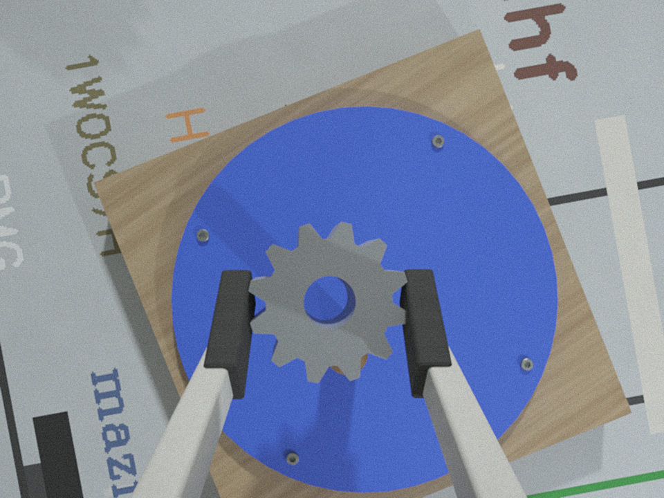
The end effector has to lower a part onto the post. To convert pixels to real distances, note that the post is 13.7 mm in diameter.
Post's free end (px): (347, 354)
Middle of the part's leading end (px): (324, 296)
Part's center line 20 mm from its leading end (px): (329, 302)
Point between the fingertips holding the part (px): (327, 287)
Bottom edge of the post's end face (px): (347, 375)
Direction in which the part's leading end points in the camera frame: [-0.08, 0.02, 1.00]
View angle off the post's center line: 12°
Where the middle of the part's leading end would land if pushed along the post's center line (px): (324, 293)
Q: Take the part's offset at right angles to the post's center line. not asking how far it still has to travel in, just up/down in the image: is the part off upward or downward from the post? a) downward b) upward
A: b
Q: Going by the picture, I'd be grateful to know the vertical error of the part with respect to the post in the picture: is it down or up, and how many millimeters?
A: Up, 20 mm
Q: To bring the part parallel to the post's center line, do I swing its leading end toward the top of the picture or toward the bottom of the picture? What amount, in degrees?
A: Up, 1°
